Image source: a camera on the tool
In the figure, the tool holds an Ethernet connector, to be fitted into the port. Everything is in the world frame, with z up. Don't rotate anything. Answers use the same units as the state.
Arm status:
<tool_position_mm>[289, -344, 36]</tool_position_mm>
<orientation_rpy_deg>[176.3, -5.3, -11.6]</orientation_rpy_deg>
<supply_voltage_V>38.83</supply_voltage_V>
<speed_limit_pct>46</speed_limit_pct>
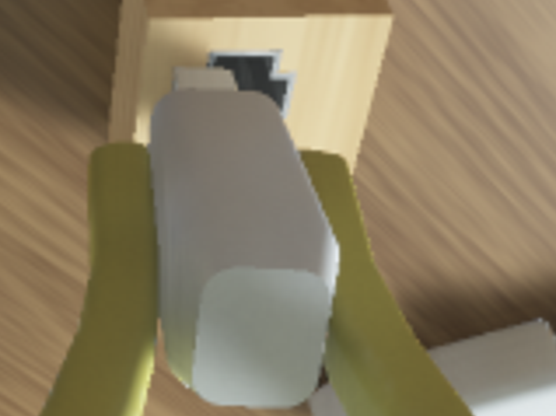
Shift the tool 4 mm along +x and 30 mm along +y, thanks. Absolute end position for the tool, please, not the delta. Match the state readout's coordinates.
[293, -314, 36]
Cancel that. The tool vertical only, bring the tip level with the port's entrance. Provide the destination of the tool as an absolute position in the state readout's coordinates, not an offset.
[289, -344, 34]
